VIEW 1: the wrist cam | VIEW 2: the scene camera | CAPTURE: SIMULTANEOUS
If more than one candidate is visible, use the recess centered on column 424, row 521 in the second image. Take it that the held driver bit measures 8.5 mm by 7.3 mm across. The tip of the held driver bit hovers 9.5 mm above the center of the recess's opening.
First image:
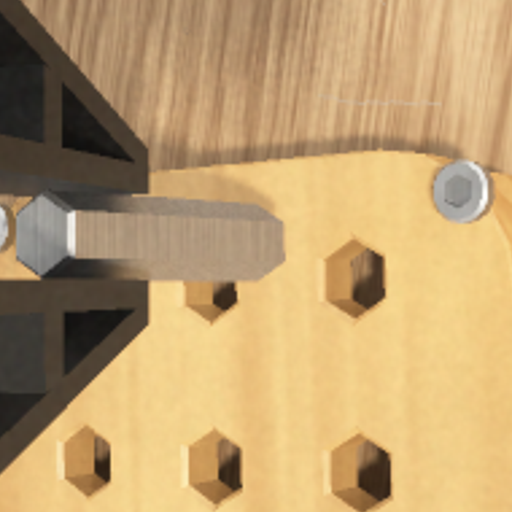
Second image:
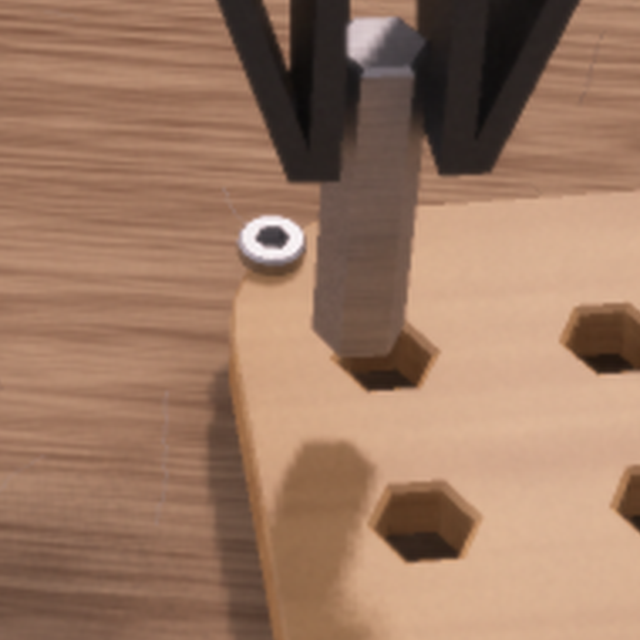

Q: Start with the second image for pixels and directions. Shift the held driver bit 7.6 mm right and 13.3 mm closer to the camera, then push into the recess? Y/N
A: Yes. It's already straight, so go ahead.
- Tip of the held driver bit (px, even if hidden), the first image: [259, 242]
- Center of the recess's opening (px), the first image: [206, 284]
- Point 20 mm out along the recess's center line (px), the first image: [94, 285]
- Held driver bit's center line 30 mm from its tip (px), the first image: [70, 236]
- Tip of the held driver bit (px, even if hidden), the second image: [357, 331]
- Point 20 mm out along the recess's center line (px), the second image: [443, 366]
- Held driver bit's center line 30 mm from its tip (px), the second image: [378, 77]
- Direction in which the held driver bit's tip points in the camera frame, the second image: [0.02, 0.73, 0.68]
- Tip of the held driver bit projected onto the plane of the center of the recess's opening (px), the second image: [351, 402]
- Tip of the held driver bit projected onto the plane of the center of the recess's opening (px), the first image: [307, 244]
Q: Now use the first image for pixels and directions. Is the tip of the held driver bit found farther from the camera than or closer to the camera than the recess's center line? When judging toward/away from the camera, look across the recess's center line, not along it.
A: Closer
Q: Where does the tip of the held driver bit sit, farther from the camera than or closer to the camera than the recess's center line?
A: Closer
